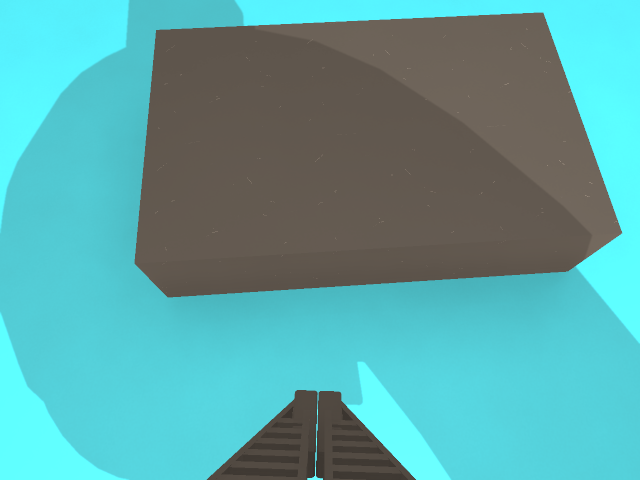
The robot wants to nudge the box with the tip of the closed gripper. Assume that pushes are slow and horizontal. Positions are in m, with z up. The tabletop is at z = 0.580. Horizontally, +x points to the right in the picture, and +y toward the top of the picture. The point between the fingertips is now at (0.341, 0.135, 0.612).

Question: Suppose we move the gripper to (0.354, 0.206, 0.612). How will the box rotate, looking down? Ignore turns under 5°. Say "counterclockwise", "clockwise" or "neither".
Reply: neither

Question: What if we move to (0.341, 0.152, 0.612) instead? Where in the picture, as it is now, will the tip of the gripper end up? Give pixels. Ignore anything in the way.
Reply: (317, 344)

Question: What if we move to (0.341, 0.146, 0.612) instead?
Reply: (317, 363)

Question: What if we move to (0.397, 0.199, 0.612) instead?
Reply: (481, 204)
